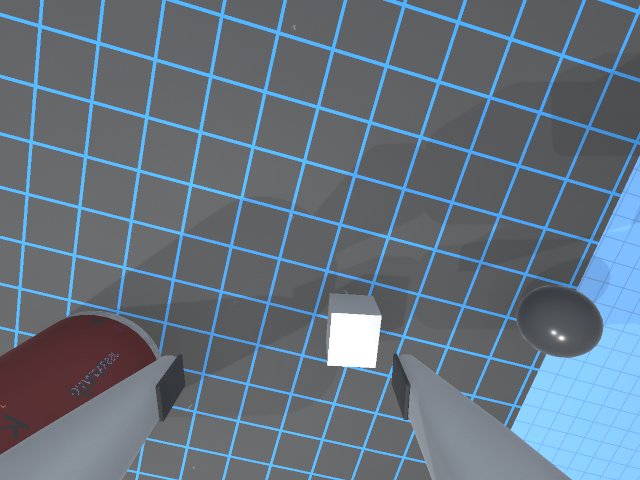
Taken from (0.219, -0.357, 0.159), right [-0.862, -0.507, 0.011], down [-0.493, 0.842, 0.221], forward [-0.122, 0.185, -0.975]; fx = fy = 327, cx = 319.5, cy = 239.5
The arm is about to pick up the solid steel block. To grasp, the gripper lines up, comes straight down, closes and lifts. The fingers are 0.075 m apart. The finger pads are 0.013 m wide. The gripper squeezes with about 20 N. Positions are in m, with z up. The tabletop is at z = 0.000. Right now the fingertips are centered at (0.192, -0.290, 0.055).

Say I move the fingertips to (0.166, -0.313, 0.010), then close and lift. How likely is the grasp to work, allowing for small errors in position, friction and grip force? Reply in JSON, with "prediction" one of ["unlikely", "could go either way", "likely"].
{"prediction": "could go either way"}

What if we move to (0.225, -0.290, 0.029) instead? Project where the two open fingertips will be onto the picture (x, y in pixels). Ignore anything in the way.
(137, 298) and (314, 297)
